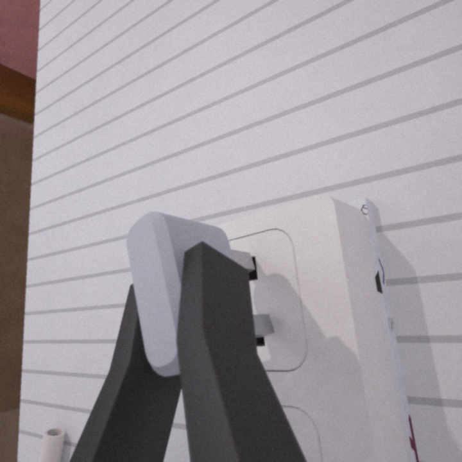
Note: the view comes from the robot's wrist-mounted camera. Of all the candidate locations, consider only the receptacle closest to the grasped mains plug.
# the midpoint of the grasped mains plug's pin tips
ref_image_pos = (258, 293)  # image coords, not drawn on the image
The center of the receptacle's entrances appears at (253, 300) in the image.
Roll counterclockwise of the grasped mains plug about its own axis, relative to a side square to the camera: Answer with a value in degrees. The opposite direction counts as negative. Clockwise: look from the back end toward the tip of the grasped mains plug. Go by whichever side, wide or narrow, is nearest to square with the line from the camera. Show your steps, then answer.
Across its tip, its midline runs from (246, 255) to (270, 334)
Square to the camera, that would run from (259, 251) to (256, 336)
So it's rolled about 23° counterclockwise
Final answer: 23
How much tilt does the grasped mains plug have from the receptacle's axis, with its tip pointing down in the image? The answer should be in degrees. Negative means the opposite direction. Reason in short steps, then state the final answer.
Tip at (258, 293)
30 mm back along its center line: (197, 290)
If it were straight, that would be at (195, 293)
The difference has a component of 3.2 px up in the image
At about 3.63 px/mm, that's 3.2 / 3.63 = 0.9 mm
Its back end leans asin(0.9 / 30) = 2° that way, so its tip points down in the image
Final answer: 2
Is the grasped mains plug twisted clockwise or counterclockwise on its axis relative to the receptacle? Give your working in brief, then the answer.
Across its tip, its midline runs from (246, 255) to (270, 334)
Matched to the receptacle, that would run from (254, 252) to (262, 336)
So it's rolled about 14° counterclockwise
Final answer: Counterclockwise
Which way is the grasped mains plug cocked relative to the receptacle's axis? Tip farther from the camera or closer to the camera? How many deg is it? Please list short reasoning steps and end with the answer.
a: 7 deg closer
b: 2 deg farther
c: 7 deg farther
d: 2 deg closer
If it were straight, the grasped mains plug would be seen about 36° from end-on
It's seen about 34° from end-on
Its back end leans 36 - 34 = 2° closer to the camera, so its tip points farther from the camera
Final answer: b
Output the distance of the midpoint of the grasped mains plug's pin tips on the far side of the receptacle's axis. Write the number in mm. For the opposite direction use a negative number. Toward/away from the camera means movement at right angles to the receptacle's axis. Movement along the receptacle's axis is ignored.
-2.8
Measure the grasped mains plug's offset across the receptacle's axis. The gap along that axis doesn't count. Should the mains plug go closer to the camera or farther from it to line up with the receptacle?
Farther
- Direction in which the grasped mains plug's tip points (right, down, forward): [0.61, 0.15, 0.78]
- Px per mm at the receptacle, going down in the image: 3.0
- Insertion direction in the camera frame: [0.64, 0.12, 0.76]
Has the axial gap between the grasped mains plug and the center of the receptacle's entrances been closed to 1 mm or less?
Yes
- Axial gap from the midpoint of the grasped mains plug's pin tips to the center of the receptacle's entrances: 0.9 mm
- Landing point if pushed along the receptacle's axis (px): (259, 293)
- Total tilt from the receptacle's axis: 3 deg
